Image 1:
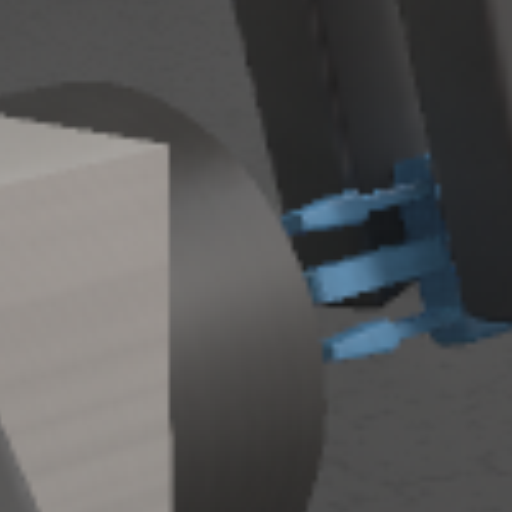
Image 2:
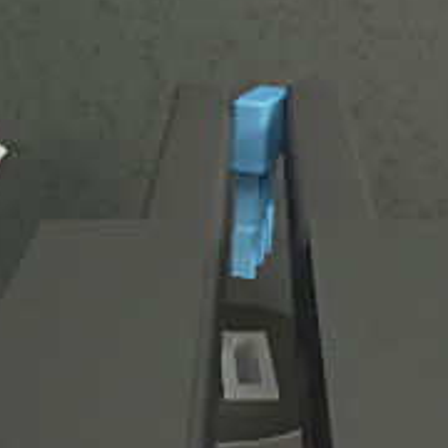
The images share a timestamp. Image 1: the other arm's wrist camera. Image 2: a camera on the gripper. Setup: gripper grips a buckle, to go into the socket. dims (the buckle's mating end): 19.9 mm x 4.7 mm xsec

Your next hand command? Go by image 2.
Roll the buckle 18.6° anticlockwise, as seen from its rear end. Then push it straight in.
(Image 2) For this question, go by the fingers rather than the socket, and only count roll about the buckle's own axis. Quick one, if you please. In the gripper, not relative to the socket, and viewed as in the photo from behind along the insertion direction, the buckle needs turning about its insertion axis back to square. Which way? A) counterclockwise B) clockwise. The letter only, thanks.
A
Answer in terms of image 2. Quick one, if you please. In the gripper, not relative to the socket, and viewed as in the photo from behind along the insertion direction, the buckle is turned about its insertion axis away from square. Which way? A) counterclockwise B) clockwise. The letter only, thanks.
B
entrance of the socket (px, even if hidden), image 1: (164, 331)
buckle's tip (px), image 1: (304, 290)
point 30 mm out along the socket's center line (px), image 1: (343, 278)
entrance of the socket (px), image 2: (246, 359)
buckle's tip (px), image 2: (251, 261)
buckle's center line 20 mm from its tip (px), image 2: (257, 174)
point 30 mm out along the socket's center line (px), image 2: (253, 232)
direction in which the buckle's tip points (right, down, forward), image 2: [-0.06, 0.99, 0.16]
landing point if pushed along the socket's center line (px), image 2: (245, 359)
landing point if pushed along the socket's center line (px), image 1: (163, 331)
